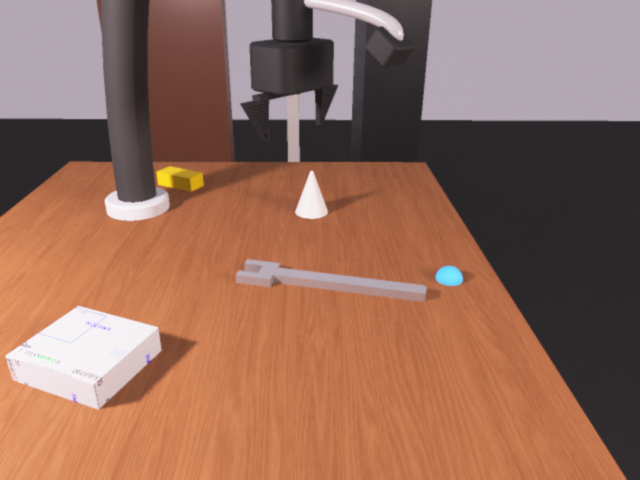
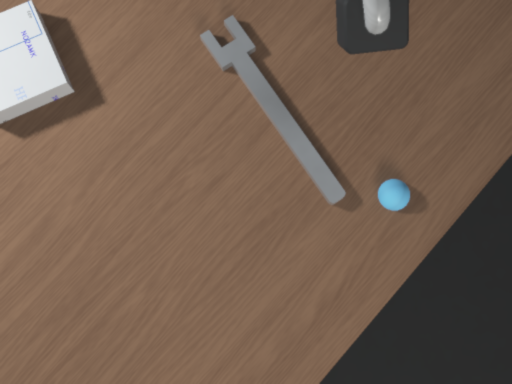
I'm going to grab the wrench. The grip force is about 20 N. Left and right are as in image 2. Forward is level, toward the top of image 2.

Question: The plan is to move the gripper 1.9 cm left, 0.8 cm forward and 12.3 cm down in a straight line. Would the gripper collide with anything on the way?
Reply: No.
